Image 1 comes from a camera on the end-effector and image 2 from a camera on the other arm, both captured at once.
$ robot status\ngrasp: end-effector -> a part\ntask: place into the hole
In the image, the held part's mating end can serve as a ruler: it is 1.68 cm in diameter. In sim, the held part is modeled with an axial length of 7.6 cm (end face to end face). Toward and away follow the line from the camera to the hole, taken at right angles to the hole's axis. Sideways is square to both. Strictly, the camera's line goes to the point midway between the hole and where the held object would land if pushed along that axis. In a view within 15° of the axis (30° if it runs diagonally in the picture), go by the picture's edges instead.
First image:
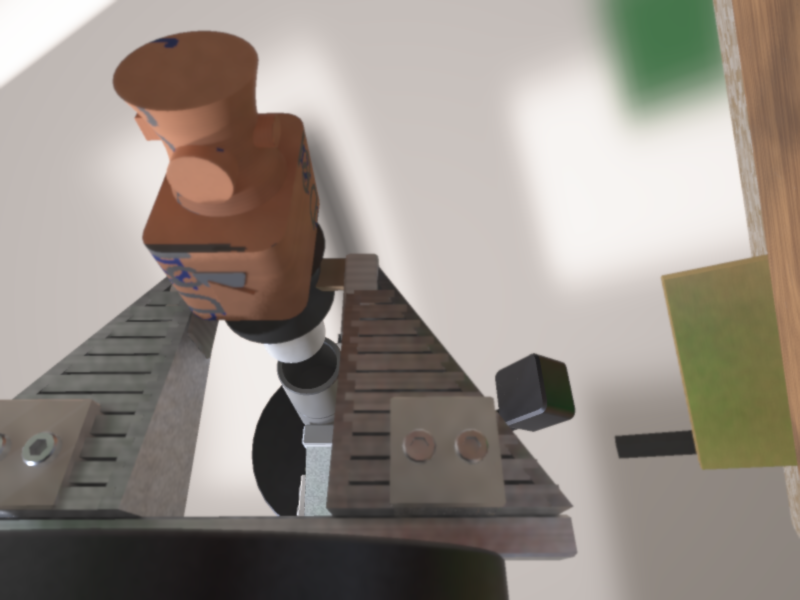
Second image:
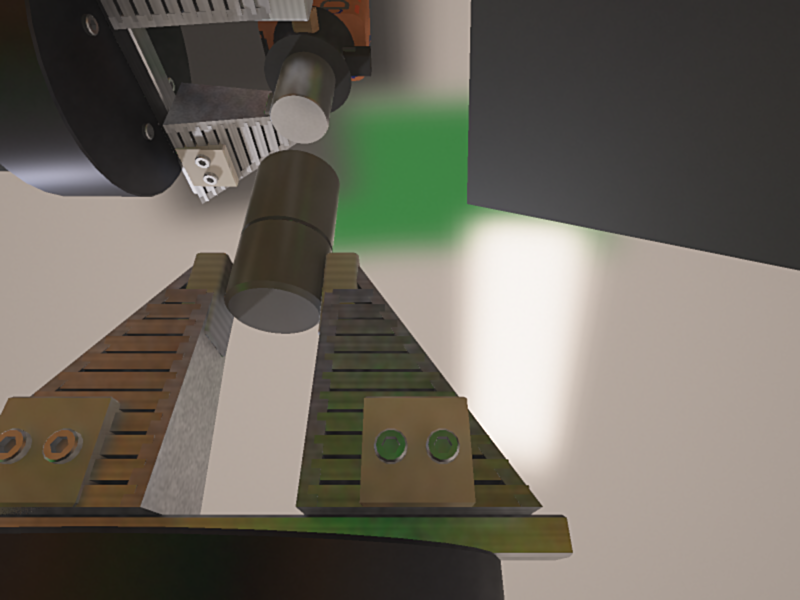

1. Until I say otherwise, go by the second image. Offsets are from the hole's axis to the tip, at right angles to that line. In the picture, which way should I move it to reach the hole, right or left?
right
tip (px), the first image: (295, 336)
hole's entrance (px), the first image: (309, 363)
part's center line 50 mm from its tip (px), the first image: (242, 203)
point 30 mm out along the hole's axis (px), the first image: (290, 315)
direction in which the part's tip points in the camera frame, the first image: [0.01, 0.55, 0.84]
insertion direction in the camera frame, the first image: [0.01, 0.54, 0.84]
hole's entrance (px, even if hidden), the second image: (299, 181)
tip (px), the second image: (299, 120)
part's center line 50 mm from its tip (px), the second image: (319, 27)
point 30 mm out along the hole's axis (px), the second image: (312, 109)
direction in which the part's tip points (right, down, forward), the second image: [-0.02, 0.84, -0.53]
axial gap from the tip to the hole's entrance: 24.0 mm
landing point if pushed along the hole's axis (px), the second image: (286, 180)
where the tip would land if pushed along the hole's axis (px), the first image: (310, 372)
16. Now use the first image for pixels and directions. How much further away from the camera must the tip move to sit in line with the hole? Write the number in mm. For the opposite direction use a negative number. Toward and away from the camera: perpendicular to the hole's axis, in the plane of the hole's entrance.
3.0
